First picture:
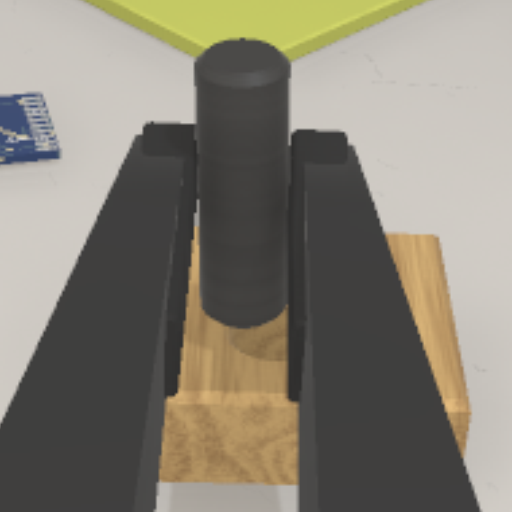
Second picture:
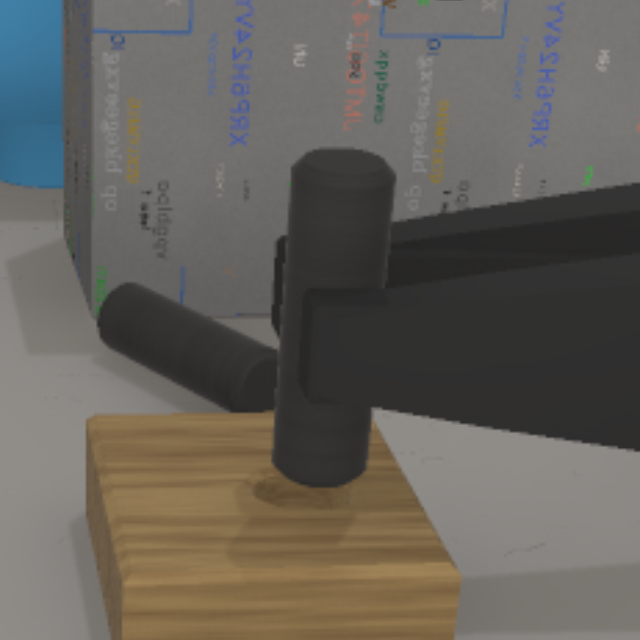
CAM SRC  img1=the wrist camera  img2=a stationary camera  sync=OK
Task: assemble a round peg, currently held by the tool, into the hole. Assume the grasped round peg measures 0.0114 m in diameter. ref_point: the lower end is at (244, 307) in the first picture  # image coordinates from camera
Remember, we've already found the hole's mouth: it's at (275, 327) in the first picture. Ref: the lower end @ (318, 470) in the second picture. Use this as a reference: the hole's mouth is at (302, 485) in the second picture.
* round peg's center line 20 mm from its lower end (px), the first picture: (243, 177)
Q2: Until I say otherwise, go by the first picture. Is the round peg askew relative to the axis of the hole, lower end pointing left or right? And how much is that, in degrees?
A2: right, 3°
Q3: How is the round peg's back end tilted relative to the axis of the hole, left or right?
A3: left
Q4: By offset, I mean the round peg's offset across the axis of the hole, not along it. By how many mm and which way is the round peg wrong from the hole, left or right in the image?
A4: 4.3 mm left
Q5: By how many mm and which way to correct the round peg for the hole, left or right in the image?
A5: 4.3 mm right
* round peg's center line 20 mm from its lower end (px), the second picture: (332, 311)
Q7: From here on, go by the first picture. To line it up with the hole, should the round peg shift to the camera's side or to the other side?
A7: the other side
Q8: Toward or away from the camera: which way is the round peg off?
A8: Toward the camera
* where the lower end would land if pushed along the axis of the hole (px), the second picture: (316, 500)
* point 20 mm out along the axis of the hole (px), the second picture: (313, 327)
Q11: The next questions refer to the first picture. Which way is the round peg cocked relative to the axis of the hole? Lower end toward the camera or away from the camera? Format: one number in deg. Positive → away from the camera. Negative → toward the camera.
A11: 0
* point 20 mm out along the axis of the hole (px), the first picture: (283, 201)
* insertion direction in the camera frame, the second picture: [-0.05, 0.85, 0.53]
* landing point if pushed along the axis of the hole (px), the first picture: (242, 330)
